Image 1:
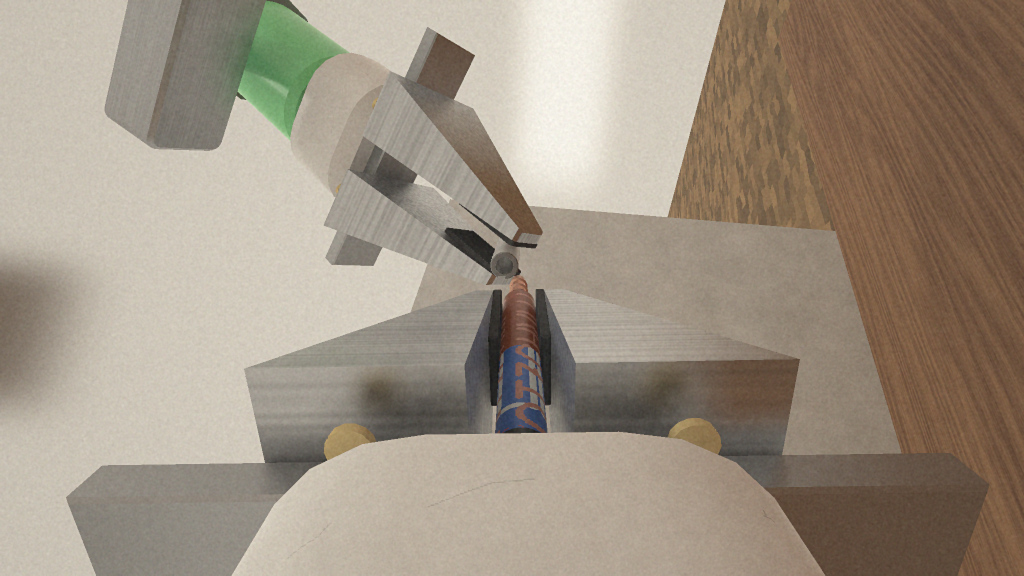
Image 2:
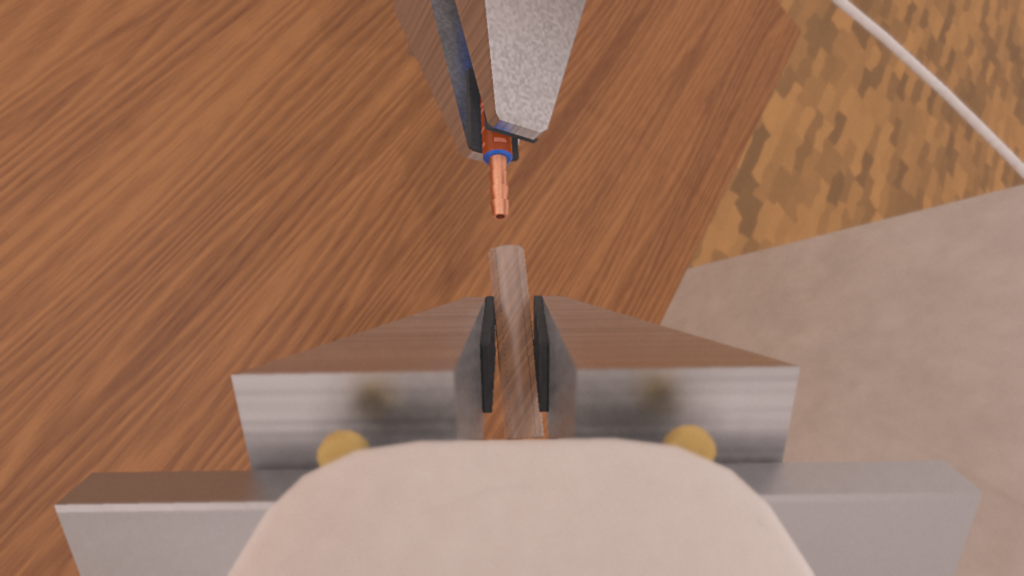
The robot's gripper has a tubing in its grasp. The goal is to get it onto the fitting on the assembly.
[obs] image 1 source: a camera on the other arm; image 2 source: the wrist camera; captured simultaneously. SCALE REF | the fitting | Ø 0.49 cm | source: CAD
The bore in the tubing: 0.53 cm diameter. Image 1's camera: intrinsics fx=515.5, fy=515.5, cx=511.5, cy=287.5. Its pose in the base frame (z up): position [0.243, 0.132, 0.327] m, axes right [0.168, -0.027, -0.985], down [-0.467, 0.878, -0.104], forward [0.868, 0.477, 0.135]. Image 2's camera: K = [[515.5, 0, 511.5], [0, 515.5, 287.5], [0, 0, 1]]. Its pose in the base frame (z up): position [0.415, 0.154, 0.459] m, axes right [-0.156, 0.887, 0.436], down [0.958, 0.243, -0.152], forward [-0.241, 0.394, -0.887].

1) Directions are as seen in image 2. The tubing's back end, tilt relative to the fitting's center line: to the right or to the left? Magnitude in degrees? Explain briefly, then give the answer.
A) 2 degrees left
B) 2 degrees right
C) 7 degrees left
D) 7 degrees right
Leading end at (506, 250)
30 mm back along its center line: (518, 376)
If it were straight, that would be at (512, 376)
The difference has a component of 5.8 px to the right
At about 4.51 px/mm, that's 5.8 / 4.51 = 1.3 mm
Its back end leans asin(1.3 / 30) = 2° that way, so its leading end points to the left
So: B
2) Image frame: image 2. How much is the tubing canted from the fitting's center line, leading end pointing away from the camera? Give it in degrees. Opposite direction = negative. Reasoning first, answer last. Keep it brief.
If it were straight, the tubing would be seen about 67° from end-on
It's seen about 71° from end-on
Its back end leans 71 - 67 = 4° further from the camera, so its leading end points nearer to the camera
So: -4
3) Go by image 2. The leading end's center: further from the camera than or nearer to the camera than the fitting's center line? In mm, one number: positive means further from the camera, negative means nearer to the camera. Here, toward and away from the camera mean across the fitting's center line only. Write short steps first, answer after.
Image 2: leading end at (506, 250), fitting at (500, 216)
Image 1: leading end at (504, 265), fitting at (518, 281)
Let g be the gap along the axis, d the offset away from image 2's camera, and s the offset to the right in image 2
s ≈ 1.0 mm
In image 2 it looks 8.0 mm out along the axis: 0.9 g + 0.44 d = 8.0
In image 1 it looks -4.1 mm across the axis (right is positive): 0.86 d - 0.5 s = -4.1
Solving: g = 10.9 mm, d = -4.2 mm
So: -4.2
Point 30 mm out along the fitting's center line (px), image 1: (517, 252)
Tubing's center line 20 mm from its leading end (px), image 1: (507, 251)
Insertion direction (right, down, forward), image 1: [-0.01, 0.34, -0.94]
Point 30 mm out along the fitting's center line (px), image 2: (506, 332)
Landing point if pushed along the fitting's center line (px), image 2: (504, 208)
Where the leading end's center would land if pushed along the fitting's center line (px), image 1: (503, 277)
